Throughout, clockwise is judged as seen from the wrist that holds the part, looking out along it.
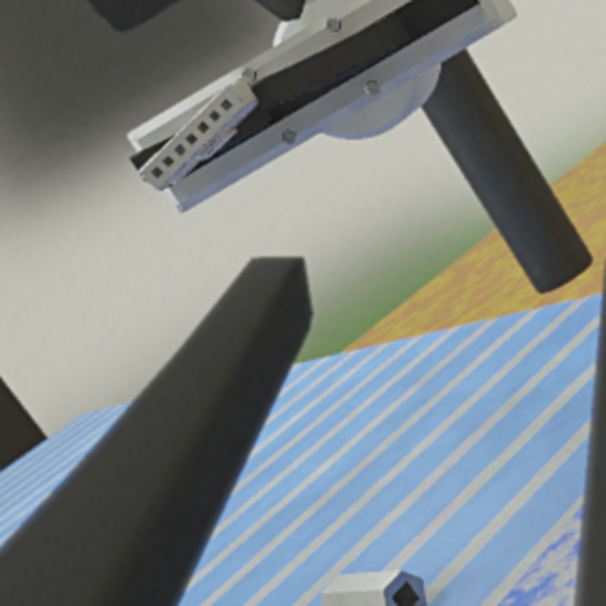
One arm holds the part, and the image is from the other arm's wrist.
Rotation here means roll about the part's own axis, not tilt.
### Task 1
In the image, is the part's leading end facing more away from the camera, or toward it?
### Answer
toward

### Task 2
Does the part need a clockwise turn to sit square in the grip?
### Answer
no

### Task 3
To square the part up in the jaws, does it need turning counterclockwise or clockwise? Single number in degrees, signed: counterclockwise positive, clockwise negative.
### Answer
13
